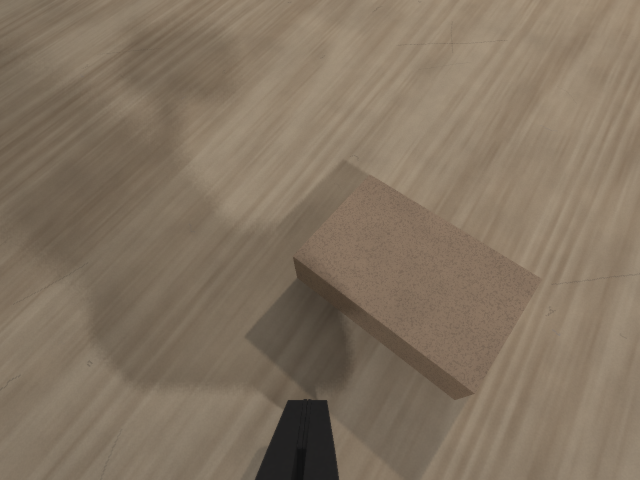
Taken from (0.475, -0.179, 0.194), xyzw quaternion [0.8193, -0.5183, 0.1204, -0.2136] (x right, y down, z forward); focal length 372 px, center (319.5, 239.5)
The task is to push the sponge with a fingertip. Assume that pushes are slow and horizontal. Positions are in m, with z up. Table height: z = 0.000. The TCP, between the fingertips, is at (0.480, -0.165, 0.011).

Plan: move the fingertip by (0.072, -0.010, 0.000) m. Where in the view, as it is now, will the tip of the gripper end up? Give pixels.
(386, 286)

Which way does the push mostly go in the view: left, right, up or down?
up

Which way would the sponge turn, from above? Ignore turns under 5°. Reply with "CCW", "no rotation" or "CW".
CW
